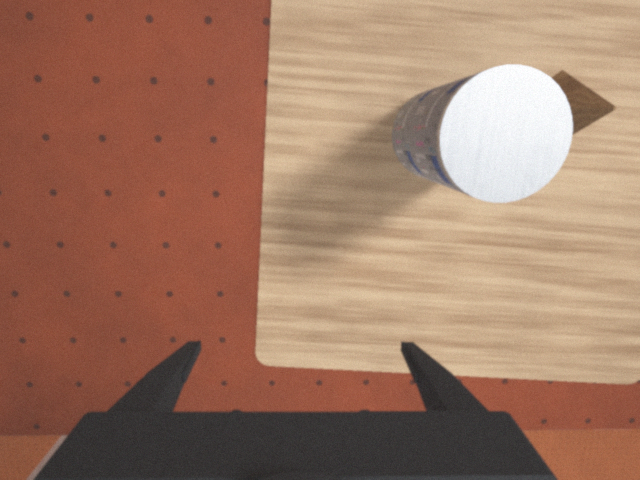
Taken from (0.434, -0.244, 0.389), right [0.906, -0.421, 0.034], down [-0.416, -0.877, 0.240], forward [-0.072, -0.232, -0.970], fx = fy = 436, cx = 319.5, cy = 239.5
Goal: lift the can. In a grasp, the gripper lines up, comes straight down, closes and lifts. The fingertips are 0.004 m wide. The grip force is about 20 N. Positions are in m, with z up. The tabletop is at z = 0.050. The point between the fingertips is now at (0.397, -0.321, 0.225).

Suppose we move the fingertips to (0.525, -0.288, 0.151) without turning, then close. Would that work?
Yes.
